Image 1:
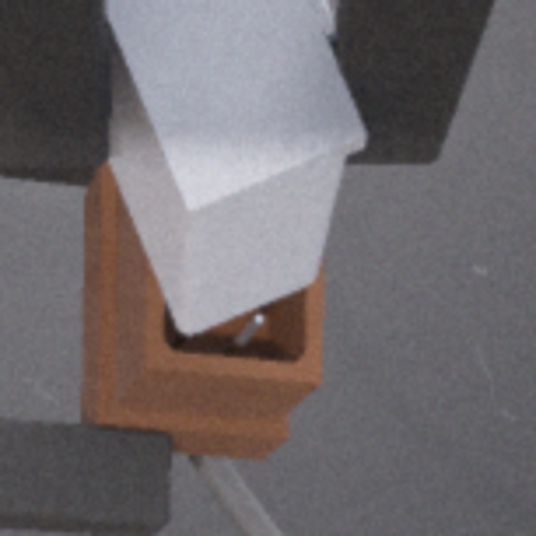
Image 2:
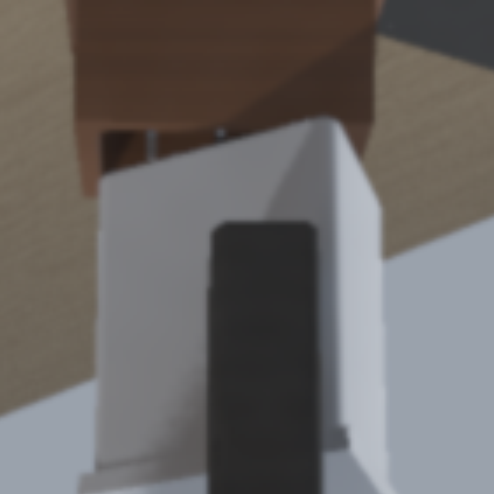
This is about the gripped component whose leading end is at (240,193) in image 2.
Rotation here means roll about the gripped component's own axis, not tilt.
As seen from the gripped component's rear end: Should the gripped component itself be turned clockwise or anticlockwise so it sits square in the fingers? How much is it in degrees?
Clockwise, 23°
